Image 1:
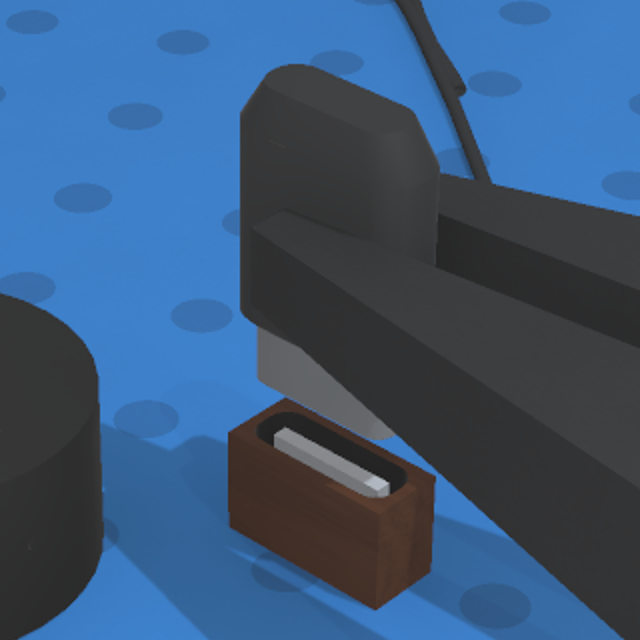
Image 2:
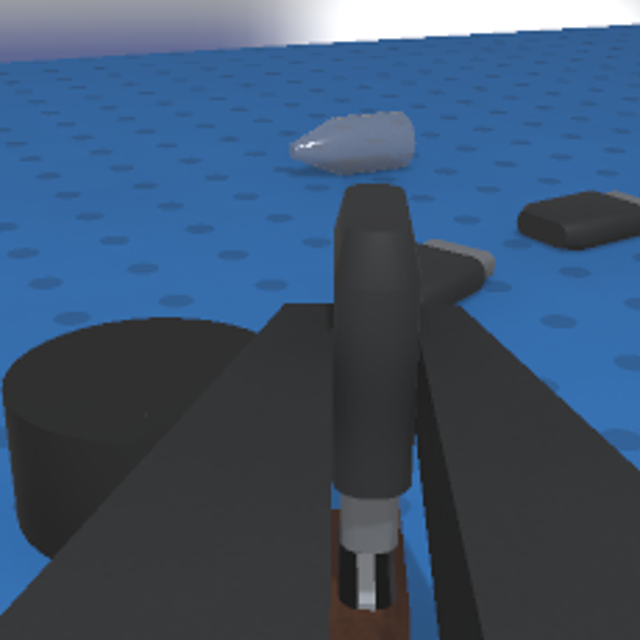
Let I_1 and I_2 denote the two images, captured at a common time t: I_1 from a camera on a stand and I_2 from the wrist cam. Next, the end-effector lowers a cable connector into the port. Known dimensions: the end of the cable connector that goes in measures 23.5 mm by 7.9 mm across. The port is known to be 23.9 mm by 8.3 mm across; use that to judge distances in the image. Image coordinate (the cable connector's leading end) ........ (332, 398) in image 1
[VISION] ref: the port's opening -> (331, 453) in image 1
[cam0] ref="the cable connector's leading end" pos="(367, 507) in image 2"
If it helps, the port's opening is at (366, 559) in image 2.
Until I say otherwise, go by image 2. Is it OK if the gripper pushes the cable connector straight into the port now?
Yes. It's lined up and straight, so guide it straight in.
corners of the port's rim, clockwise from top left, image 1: (245, 431), (286, 406), (418, 476), (377, 503)
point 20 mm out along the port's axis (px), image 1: (333, 330)
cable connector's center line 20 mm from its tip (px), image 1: (335, 271)
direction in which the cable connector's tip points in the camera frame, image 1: [-0.01, 0.83, 0.56]
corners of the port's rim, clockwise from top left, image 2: (338, 514), (390, 515), (398, 610), (338, 609)
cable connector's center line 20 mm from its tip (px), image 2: (371, 383)
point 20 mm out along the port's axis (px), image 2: (369, 441)
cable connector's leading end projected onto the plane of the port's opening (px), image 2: (366, 559)
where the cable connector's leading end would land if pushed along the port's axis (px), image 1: (330, 453)
